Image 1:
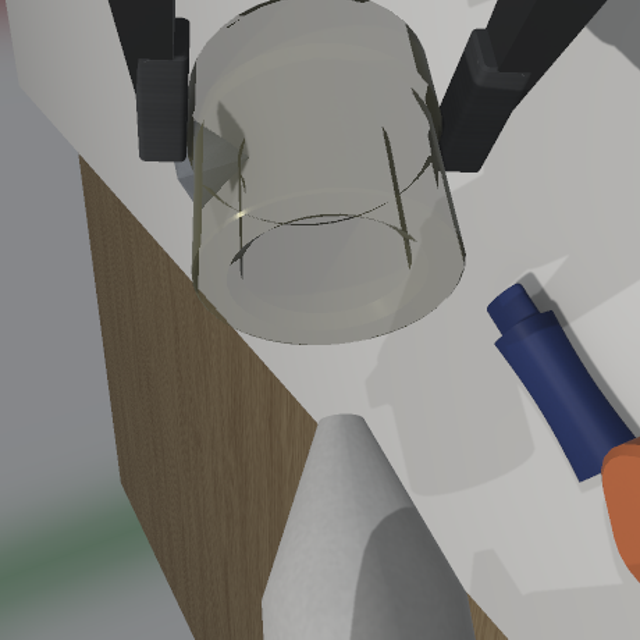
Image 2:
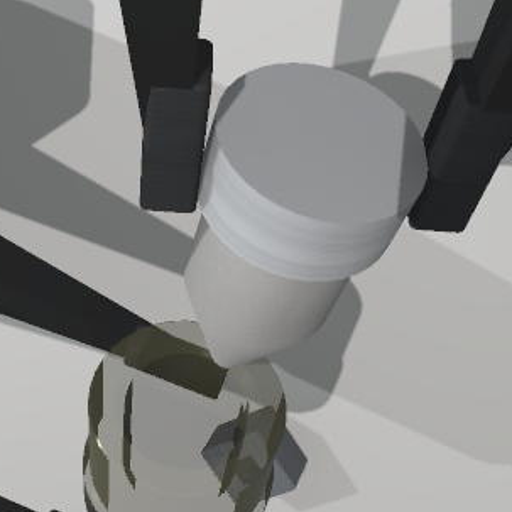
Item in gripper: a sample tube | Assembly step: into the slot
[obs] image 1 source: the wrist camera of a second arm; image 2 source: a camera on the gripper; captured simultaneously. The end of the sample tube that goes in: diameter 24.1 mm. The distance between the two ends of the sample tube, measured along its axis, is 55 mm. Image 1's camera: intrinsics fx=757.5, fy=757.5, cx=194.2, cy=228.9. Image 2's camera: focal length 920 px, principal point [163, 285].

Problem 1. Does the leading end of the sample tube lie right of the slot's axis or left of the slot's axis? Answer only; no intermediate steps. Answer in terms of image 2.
Right
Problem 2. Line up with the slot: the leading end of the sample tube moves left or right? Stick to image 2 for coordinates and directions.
Left
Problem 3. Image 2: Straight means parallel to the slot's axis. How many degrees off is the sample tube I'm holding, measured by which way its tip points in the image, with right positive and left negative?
-6.9°
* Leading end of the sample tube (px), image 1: [341, 421]
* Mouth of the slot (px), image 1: [326, 279]
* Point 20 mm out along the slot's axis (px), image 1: [339, 407]
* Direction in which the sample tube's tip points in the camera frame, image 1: [-0.01, -0.85, 0.53]
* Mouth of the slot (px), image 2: [187, 402]
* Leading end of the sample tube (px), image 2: [227, 353]
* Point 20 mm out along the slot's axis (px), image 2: [196, 347]
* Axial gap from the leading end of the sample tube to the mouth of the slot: 19 mm
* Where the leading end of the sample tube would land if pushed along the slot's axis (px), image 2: [216, 406]
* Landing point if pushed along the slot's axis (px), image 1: [328, 300]
